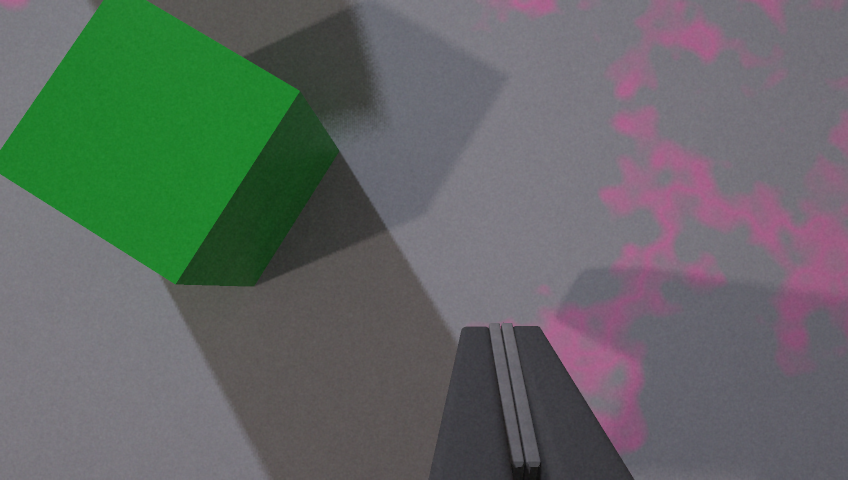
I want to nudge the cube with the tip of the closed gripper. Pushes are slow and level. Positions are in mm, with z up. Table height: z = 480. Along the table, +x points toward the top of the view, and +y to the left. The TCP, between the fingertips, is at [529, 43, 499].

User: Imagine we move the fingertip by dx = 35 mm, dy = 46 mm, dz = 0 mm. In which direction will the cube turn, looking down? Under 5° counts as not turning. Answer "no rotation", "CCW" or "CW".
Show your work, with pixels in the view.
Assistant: The push goes from [498, 344] to [206, 124].
In the view, it goes mostly left.
The center of mass is at [195, 157]. Projected to the push's height, it's at [186, 152].
The push's line passes above the center of mass.
Pushing left, above the center of mass, turns it counterclockwise.
Answer: CCW

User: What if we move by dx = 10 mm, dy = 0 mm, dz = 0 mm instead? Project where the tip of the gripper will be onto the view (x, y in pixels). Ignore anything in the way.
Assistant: [497, 276]

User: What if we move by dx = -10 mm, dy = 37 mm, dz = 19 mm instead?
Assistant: [201, 448]
